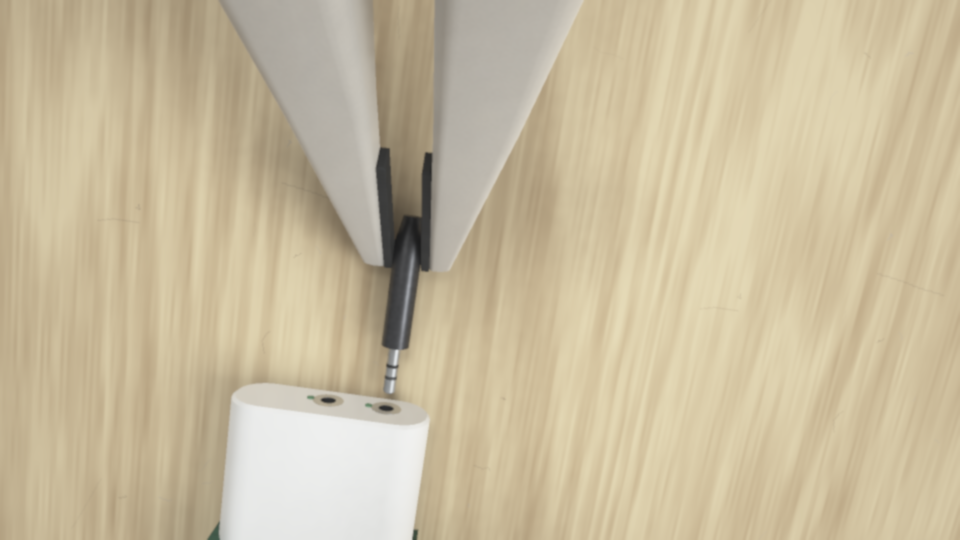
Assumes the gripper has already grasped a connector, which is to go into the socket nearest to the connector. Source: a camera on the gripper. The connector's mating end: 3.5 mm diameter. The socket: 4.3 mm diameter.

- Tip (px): (388, 392)
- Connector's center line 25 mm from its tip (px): (400, 307)
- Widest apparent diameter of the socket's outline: 15 px
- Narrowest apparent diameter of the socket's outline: 6 px
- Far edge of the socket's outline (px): (386, 405)
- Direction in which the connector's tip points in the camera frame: [-0.15, 0.97, 0.17]
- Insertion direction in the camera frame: [-0.15, 0.97, 0.17]
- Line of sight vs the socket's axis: 67°
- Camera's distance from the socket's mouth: 17.8 cm
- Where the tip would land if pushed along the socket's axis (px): (387, 403)
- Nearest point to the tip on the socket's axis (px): (387, 397)
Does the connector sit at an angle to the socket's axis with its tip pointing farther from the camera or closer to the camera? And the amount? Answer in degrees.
0°
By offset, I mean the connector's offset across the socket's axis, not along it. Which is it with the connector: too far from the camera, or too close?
Too far from the camera, 4 mm.
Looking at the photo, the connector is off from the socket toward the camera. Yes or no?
No
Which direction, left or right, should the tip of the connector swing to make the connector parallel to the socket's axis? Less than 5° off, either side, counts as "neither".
neither
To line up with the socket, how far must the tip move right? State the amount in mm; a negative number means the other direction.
0
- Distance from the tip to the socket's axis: 4 mm
